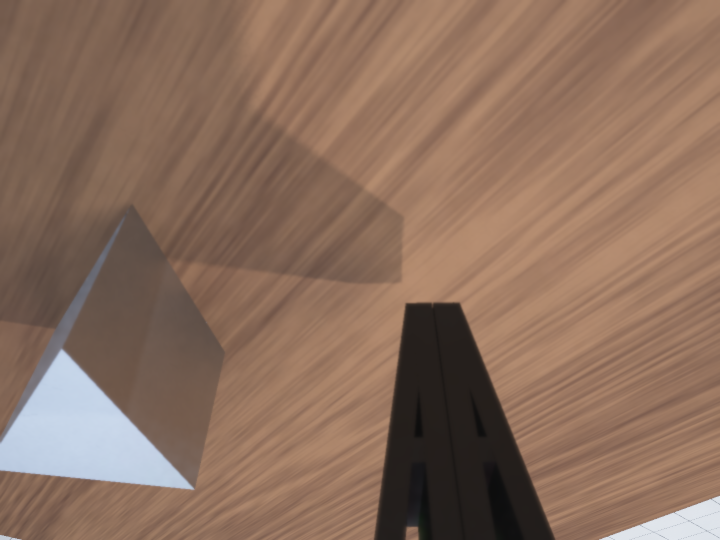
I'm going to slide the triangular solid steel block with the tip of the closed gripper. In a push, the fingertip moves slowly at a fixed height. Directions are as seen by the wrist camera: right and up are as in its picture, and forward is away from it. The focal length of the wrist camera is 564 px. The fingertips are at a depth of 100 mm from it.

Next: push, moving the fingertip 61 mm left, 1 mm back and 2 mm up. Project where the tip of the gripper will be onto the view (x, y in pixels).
(82, 326)

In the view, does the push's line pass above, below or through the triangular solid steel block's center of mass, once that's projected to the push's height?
Above it

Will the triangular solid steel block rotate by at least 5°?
Yes.

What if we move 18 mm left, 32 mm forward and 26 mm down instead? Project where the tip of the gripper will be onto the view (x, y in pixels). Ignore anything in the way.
(336, 429)
